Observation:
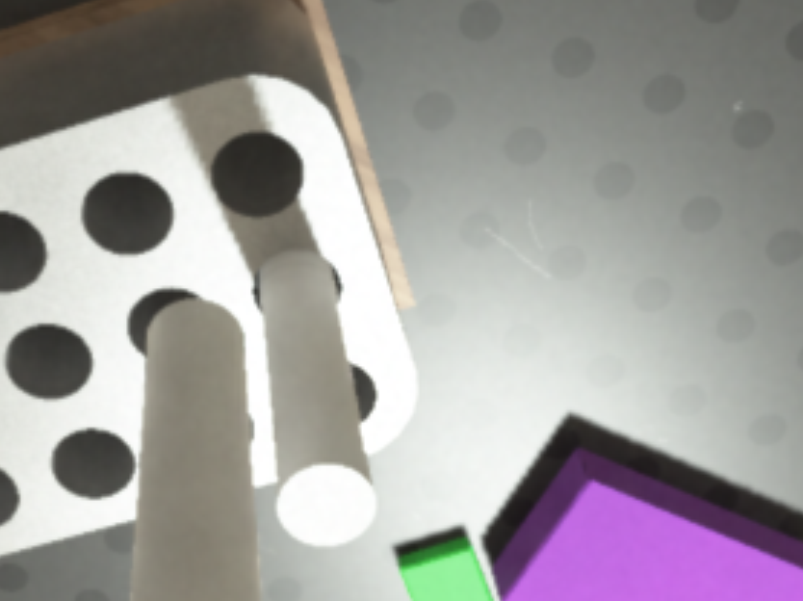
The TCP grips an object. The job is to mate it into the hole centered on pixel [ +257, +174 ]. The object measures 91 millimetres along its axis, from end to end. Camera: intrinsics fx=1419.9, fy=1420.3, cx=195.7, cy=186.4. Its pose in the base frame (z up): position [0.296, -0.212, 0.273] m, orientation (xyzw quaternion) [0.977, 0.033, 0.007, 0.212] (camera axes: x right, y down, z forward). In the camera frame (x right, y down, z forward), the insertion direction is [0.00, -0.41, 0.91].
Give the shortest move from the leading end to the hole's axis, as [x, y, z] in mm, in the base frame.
[8.5, 0.6, 0.0]
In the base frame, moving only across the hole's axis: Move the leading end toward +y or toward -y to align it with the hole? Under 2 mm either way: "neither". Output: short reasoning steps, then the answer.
Move to the right ≈ 8.5 mm, along [0.99, 0.12, 0.00]
Move further from the camera ≈ 0.5 mm, along [0.12, -0.99, 0.00]
y: 8.5 × 0.12 + 0.5 × -0.99 = 0.5 mm
So: neither
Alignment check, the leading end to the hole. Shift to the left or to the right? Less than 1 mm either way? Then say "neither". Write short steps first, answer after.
Leading end at [196, 337], hole at [257, 174]
Gap along the axis ≈ 44.1 mm
Pushed straight in, it lands at [196, 174]
Its miss has a component of 61.6 px to the left
Scale that way ≈ 7.22 px/mm
Offset = 61.6 / 7.22 = 8.5 mm
So: right
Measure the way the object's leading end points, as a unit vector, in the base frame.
[0.00, 0.00, -1.00]
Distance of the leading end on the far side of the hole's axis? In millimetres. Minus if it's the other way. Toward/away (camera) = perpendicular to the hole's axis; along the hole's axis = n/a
-0.5
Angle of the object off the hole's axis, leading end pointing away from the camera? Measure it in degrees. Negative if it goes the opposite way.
0
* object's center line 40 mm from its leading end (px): [196, 578]
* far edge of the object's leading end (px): [198, 375]
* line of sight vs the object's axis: 31°
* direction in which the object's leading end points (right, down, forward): [0.00, -0.41, 0.91]
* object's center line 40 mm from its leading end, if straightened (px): [196, 578]
